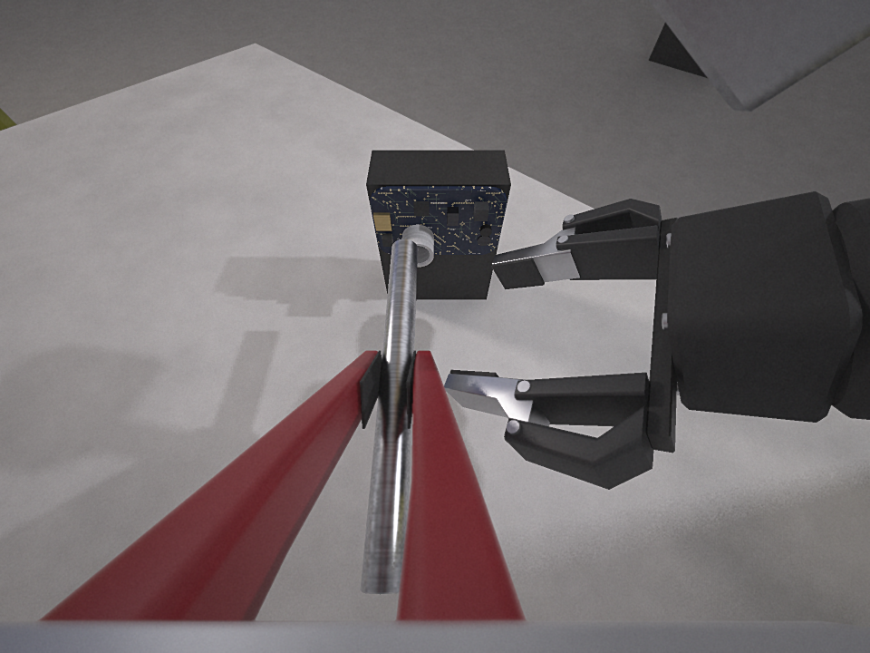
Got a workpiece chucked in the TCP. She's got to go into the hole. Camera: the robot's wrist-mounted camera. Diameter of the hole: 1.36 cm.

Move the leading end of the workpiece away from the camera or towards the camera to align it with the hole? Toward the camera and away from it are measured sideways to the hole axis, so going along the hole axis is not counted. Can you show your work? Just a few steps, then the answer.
Tip at [405, 248], hole at [417, 255]
Gap along the axis ≈ 11.2 mm
Pushed straight in, it lands at [406, 232]
Its miss has a component of 22.2 px towards the camera
Scale that way ≈ 1.37 px/mm
Offset = 22.2 / 1.37 = 16.2 mm
=> Away
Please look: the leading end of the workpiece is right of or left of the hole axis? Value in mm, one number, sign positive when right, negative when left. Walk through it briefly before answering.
Tip at [405, 248], hole at [417, 255]
Gap along the axis ≈ 11.2 mm
Pushed straight in, it lands at [406, 232]
Its miss has a component of 12.4 px left
Scale that way ≈ 1.88 px/mm
Offset = 12.4 / 1.88 = 6.6 mm
=> -6.6
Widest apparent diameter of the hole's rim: 25 px
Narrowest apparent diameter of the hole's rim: 17 px
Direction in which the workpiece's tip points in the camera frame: [0.00, -0.85, 0.53]
